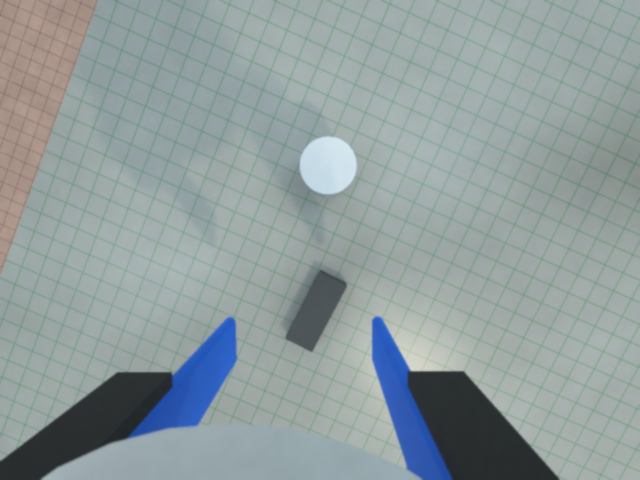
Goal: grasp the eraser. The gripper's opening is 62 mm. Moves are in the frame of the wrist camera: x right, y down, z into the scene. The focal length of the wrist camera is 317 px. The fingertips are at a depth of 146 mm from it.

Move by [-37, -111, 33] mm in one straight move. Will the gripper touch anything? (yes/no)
yes

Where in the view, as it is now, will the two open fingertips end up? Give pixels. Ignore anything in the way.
[186, 124] and [295, 123]

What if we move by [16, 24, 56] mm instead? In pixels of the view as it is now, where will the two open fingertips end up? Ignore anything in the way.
[285, 348] and [382, 348]

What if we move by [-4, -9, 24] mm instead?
[241, 309] and [356, 308]

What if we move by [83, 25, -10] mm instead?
[423, 404] and [569, 404]

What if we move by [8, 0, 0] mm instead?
[254, 339] and [389, 339]

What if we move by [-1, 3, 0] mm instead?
[234, 346] and [369, 346]

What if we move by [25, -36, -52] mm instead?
[275, 273] and [484, 271]

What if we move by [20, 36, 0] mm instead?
[279, 416] and [414, 416]

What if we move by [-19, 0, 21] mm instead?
[212, 327] and [329, 326]
